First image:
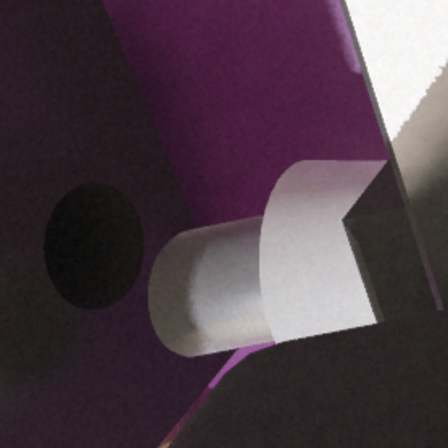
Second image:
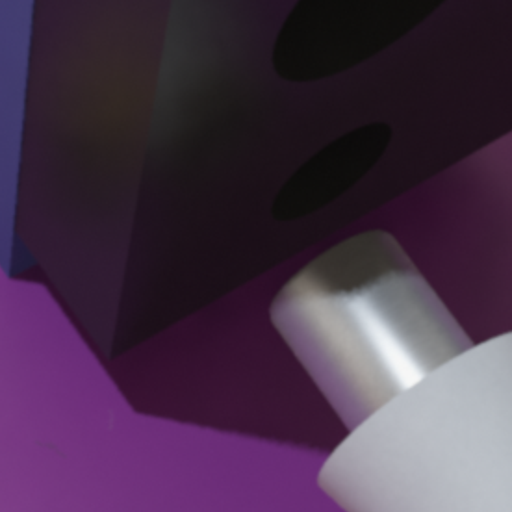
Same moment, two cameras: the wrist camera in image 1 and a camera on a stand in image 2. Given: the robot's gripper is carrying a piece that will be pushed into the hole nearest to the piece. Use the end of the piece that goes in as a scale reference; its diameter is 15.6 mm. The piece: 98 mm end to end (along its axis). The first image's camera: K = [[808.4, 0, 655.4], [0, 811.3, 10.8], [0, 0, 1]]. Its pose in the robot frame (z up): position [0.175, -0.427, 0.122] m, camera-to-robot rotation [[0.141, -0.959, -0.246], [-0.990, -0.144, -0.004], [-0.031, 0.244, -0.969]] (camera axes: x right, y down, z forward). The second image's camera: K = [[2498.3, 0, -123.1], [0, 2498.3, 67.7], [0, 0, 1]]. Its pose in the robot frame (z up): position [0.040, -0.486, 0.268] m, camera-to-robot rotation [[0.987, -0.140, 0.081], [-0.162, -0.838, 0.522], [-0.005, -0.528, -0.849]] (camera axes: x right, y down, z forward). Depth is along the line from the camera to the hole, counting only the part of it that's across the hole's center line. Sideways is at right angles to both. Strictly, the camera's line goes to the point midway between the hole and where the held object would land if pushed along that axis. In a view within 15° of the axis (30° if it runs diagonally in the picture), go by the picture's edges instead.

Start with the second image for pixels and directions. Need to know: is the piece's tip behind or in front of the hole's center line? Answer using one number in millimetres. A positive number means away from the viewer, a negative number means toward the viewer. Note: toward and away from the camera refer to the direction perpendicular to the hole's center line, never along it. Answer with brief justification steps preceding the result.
The second image: tip at (328, 274), hole at (331, 172)
The first image: tip at (188, 292), hole at (97, 244)
Let g be the gap along the axis, d the offset away from the second image's camera, and s the offset to the right in the second image
s ≈ -7.1 mm
In the second image it looks 8.2 mm out along the axis: 0.95 g + 0.32 d = 8.2
In the first image it looks 8.5 mm across the axis (down is positive): -0.71 d - 0.7 s = 8.5
Solving: g = 10.3 mm, d = -5.0 mm
=> -5.0
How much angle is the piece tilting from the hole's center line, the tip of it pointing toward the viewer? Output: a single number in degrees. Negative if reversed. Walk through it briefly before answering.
If it were straight, the piece would be seen about 73° from end-on
It's seen about 74° from end-on
Its rear end leans 74 - 73 = 1° away from the viewer, so its tip points toward the viewer
=> +1
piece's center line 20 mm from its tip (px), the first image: (336, 263)
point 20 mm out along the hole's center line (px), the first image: (240, 213)
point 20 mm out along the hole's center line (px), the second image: (445, 312)
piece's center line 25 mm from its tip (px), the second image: (469, 467)
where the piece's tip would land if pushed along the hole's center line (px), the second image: (270, 200)
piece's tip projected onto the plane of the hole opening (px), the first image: (115, 308)
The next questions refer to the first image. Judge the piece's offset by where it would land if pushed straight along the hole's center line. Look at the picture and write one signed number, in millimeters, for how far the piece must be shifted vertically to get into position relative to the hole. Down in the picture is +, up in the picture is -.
-8.4 mm
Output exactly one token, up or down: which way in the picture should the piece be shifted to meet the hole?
up
